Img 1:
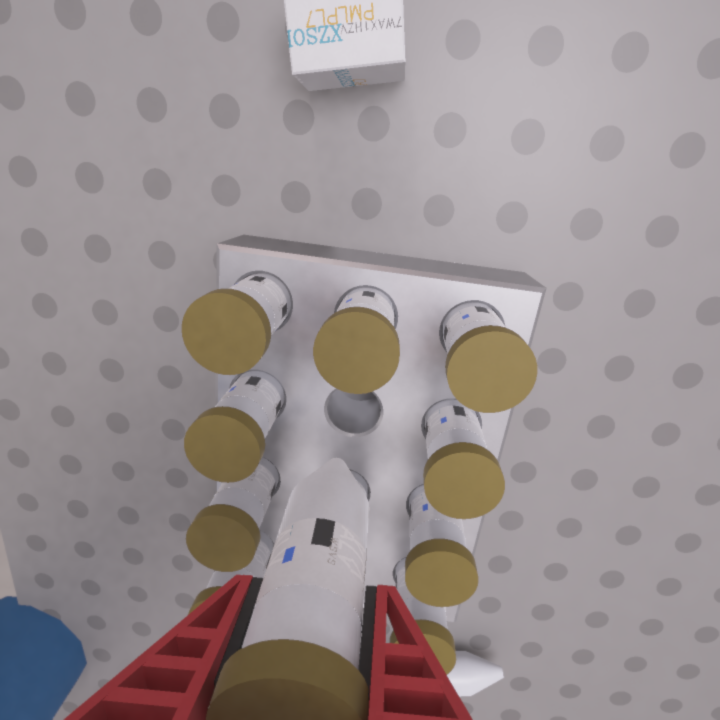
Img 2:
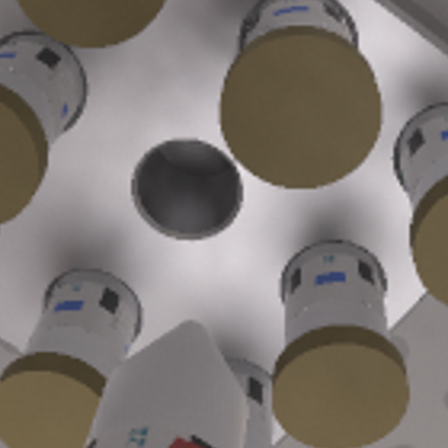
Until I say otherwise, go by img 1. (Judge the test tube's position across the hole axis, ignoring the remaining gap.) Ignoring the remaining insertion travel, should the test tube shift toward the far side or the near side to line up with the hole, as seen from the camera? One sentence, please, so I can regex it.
It should shift toward the far side.
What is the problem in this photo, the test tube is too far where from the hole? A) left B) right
A
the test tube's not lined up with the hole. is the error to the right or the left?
to the left
